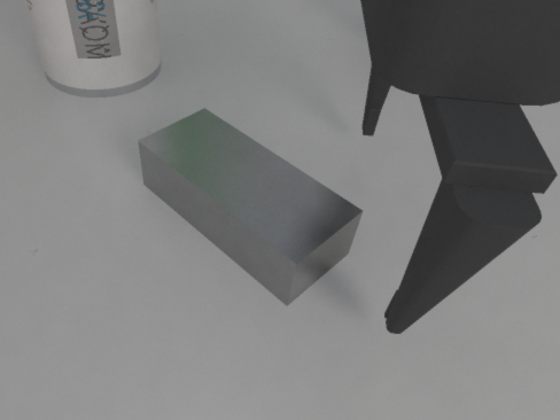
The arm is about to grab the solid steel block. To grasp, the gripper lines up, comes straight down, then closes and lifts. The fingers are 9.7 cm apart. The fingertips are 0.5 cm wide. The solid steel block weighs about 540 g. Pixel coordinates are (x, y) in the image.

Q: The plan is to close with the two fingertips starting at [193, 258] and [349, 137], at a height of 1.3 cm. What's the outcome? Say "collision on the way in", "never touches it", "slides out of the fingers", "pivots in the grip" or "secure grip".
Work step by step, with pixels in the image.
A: Way in: clear.
The fingers overlap it by 1.1 cm from their tips.
Width at the pads: 3.5 cm
Once gripped, the pads press on it about 5° from head-on.
Weight: about 540 g
Center of mass: [241, 196], 1.0 cm horizontally from the middle of where it's gripped
The pads can hold that.
Answer: secure grip
